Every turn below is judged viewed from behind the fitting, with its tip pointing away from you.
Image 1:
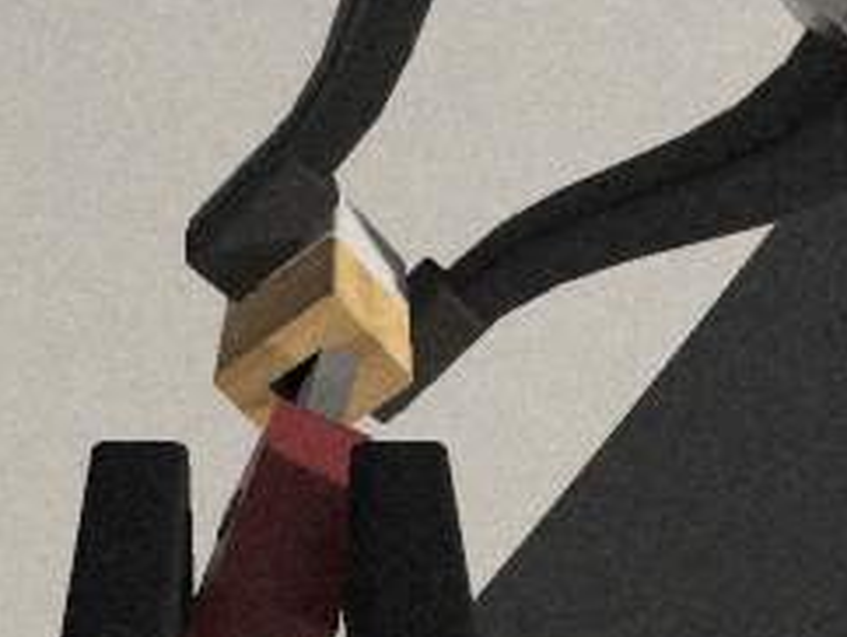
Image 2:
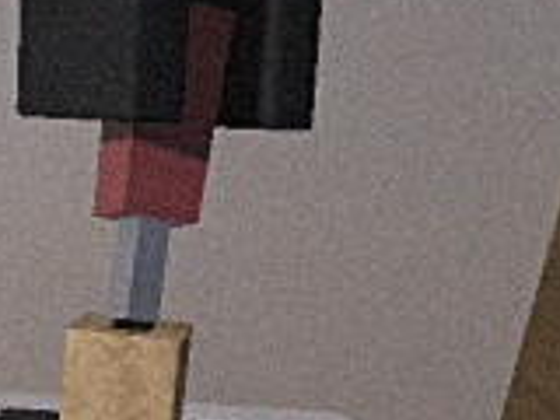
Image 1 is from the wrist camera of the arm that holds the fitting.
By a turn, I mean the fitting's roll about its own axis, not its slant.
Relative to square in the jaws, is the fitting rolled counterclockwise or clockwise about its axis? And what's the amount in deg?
clockwise, 20.2°

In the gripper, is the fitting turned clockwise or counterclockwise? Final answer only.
clockwise
